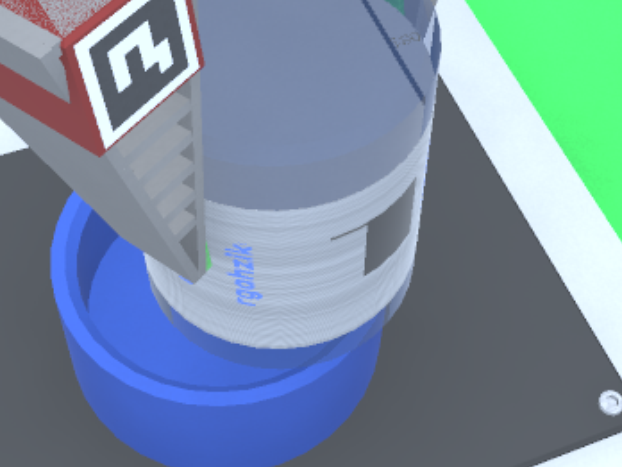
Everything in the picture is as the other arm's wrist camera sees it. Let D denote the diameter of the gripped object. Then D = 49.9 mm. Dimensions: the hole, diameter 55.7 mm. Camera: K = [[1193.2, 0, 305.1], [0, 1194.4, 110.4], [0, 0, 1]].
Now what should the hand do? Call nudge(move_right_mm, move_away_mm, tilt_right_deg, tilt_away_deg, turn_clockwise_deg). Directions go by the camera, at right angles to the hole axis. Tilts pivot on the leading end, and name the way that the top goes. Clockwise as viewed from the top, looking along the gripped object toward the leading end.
nudge(-11.0, 3.4, 1, -1, 0)
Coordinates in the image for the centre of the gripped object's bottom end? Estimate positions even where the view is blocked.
(280, 254)
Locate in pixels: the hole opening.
(222, 247)
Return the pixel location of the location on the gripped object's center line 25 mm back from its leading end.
(278, 174)
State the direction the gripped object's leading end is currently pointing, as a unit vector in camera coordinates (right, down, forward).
[0.00, 0.64, 0.77]
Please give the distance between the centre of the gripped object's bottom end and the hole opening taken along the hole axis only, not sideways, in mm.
3 mm
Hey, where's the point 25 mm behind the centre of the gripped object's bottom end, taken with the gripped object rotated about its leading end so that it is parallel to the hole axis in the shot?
(281, 176)
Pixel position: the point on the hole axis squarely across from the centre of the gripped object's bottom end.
(222, 239)
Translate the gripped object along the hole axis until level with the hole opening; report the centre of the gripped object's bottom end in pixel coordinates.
(280, 261)
